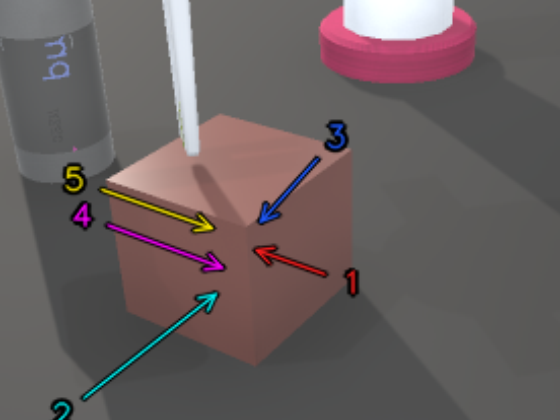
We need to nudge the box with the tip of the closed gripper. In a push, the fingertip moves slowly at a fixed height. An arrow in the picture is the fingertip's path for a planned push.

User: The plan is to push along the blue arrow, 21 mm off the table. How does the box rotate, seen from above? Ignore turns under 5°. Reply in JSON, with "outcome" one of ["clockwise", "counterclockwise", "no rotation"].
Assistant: {"outcome": "no rotation"}
